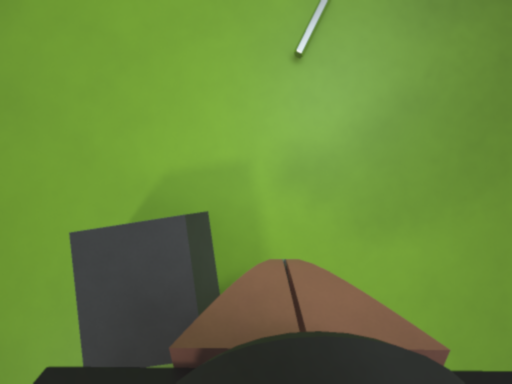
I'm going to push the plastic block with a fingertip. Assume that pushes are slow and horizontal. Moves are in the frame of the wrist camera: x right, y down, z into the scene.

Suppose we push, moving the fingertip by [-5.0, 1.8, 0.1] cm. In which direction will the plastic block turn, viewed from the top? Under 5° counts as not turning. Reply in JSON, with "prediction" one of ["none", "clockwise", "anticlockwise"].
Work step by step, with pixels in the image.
The push goes from [283, 262] to [180, 298].
In the image, it goes mostly left.
The center of mass is at [157, 277]. Projected to the push's height, it's at [141, 289].
The push's line passes below the center of mass.
Pushing left, below the center of mass, turns it clockwise.
Answer: {"prediction": "clockwise"}

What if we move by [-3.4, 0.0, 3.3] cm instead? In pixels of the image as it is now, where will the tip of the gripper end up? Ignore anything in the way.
[223, 245]
